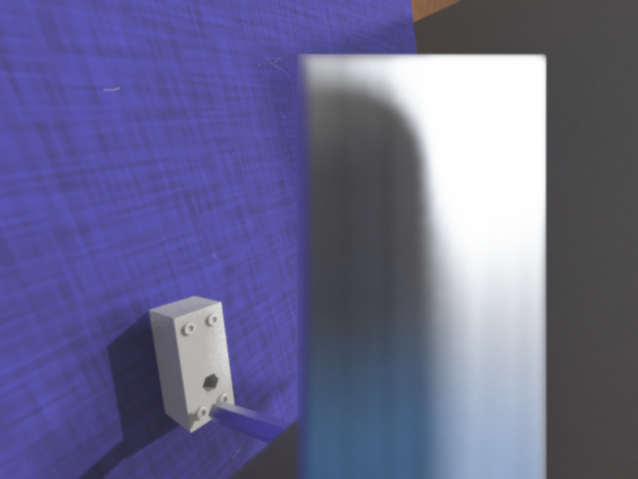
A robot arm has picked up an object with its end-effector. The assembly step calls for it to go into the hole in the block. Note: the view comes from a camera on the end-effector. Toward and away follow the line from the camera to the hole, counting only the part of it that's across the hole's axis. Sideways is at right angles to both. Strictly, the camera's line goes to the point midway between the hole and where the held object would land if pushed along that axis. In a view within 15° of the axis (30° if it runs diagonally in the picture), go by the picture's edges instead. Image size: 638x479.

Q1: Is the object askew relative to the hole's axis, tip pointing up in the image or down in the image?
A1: down
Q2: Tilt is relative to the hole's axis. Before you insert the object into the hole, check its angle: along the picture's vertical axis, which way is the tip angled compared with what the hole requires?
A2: Down
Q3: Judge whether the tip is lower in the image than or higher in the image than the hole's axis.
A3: lower
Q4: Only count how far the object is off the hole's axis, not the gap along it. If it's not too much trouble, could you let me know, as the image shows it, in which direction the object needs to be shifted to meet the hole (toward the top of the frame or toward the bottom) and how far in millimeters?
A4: Toward the top of the frame, 7.2 mm
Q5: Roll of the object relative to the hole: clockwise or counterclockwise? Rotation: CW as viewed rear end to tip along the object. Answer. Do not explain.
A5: clockwise
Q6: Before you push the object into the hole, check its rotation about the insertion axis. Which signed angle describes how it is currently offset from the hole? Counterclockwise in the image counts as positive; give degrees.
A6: -8°
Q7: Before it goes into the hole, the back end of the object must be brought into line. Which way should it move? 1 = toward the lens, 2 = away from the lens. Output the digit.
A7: 2
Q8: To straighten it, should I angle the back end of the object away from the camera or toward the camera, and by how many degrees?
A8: Away from the camera, 7 degrees
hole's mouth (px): (210, 382)
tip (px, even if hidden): (216, 411)
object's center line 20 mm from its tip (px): (248, 422)
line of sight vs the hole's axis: 38°
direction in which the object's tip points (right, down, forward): [-0.75, 0.16, 0.64]
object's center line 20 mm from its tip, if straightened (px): (249, 432)
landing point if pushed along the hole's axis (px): (203, 402)
